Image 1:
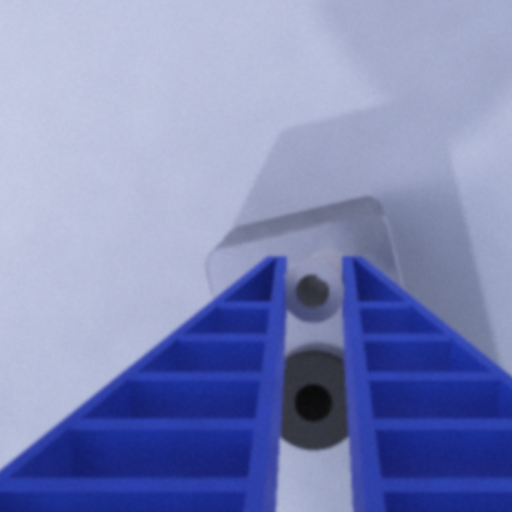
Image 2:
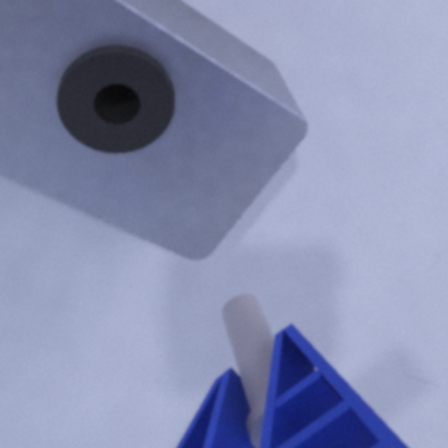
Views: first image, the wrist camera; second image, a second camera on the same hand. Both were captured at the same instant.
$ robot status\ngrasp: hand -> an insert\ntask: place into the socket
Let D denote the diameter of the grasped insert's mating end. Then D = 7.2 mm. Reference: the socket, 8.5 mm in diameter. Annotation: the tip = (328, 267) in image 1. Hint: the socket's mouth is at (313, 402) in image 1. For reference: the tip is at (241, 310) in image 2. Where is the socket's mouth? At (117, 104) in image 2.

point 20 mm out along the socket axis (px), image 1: (309, 441)
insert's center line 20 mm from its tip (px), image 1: (316, 285)
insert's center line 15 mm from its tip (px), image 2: (264, 374)
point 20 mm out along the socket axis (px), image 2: (114, 155)
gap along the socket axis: 27.0 mm
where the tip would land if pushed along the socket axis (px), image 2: (222, 223)
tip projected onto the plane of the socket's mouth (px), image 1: (330, 243)

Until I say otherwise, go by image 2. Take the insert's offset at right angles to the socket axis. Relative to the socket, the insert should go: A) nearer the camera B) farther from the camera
A

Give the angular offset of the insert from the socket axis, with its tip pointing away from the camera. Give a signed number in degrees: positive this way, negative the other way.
0

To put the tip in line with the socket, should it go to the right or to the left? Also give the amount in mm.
left, 18.3 mm

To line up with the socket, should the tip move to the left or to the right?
left

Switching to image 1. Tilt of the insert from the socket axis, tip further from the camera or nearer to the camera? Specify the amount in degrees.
further, 3 deg

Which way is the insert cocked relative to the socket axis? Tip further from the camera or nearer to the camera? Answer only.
further
